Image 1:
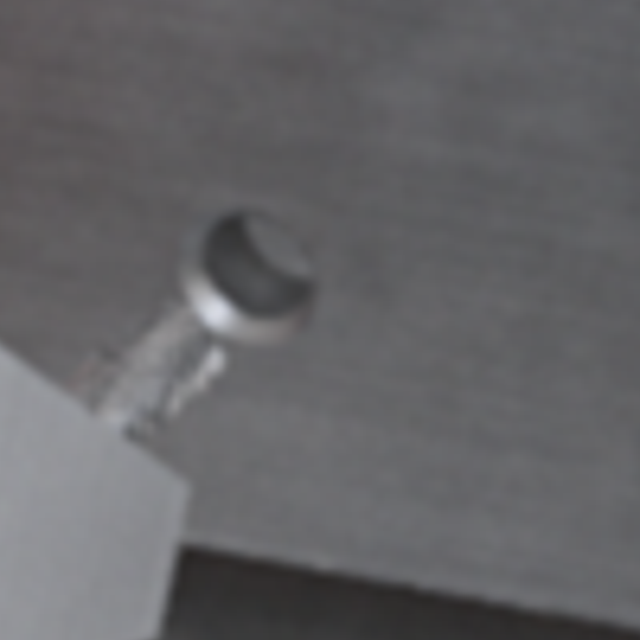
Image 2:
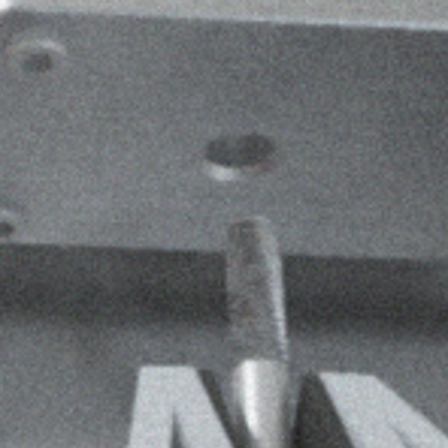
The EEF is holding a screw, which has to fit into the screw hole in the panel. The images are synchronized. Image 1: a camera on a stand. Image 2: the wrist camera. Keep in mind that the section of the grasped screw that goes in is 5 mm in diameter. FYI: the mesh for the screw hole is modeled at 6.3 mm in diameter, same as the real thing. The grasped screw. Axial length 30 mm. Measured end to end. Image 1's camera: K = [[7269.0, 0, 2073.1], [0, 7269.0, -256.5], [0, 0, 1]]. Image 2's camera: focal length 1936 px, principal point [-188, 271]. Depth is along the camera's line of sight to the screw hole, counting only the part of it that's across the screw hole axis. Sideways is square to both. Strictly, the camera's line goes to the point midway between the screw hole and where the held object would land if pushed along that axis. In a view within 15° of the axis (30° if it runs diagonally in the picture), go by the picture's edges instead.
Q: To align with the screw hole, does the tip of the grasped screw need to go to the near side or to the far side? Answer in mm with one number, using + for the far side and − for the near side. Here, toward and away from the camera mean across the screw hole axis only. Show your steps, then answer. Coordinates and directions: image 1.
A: Image 1: tip at [183, 345], screw hole at [248, 275]
Image 2: tip at [251, 229], screw hole at [238, 157]
Let g be the gap along the axis, d the offset away from image 1's camera, and s the offset downward in image 1
s ≈ 0.2 mm
In image 1 it looks 4.8 mm out along the axis: 0.62 g + 0.78 d = 4.8
In image 2 it looks 0.5 mm across the axis (right is positive): -0.83 d + 0.55 s = 0.5
Solving: g = 8.3 mm, d = -0.5 mm
=> 0.5
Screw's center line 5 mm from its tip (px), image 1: [133, 386]
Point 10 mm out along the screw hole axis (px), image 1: [159, 362]
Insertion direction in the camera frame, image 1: [0.23, -0.38, 0.90]
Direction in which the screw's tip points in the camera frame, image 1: [0.28, -0.34, 0.90]
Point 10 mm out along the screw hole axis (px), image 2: [247, 245]
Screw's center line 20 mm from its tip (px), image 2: [262, 416]
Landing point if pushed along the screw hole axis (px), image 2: [244, 156]
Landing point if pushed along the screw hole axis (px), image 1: [256, 273]
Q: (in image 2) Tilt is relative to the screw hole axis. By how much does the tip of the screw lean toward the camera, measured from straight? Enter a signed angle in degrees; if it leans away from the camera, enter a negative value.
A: -3°
